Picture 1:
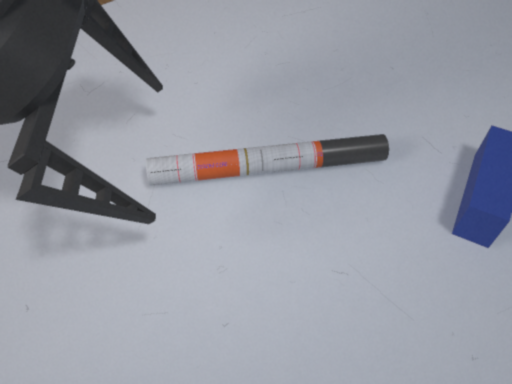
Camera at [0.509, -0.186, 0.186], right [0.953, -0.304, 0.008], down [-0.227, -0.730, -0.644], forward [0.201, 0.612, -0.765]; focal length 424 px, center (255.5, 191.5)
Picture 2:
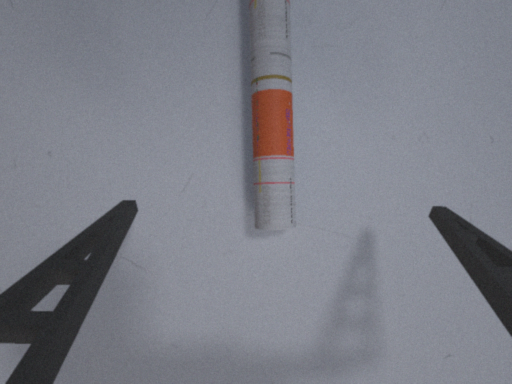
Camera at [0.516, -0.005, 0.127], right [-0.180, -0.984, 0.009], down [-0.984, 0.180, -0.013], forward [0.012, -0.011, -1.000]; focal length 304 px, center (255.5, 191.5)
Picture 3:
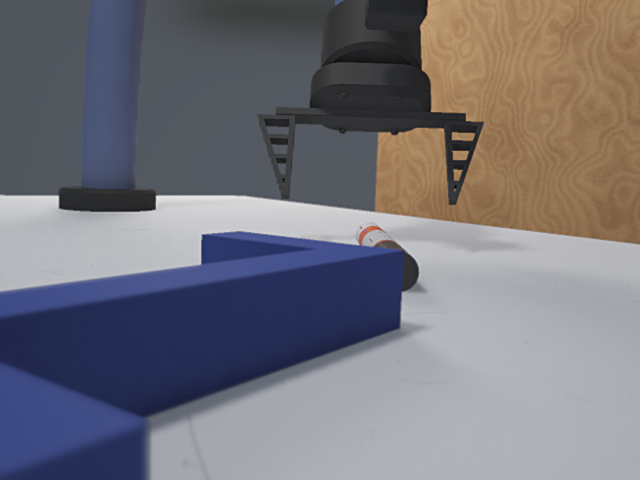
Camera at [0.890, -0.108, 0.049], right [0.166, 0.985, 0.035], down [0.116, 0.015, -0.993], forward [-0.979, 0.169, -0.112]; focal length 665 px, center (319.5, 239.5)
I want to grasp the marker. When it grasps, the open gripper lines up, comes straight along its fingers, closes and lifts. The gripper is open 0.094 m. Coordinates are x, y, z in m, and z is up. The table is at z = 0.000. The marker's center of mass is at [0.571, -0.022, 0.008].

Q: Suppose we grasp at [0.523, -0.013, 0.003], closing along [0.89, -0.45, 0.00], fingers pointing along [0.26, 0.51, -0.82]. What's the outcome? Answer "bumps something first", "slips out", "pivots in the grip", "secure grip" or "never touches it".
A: slips out
